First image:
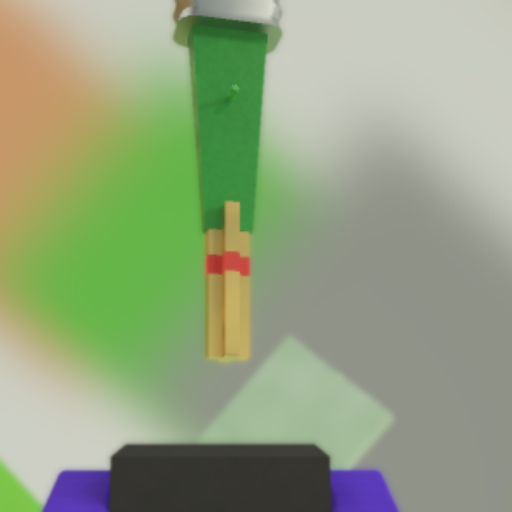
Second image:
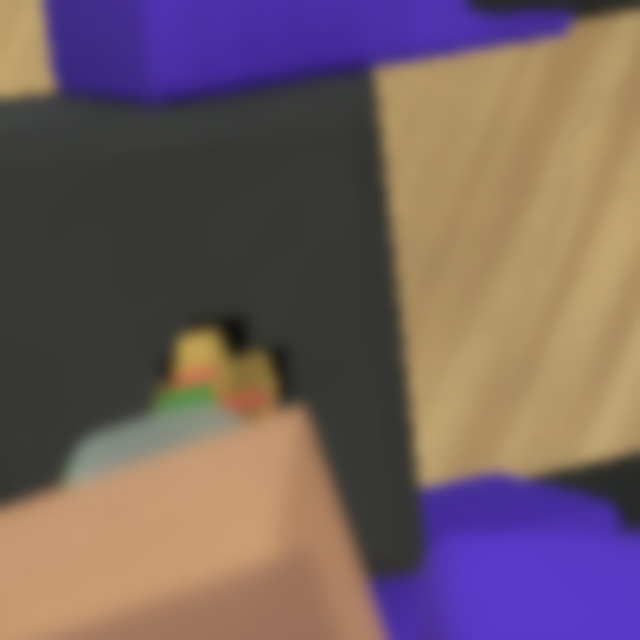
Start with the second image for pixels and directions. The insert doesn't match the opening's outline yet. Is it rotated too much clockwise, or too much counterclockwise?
It's rotated too much counterclockwise.
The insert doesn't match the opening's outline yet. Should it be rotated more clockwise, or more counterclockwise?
It should be rotated more clockwise.
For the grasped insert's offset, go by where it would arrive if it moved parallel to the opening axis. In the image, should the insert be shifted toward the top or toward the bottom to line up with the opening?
Toward the bottom
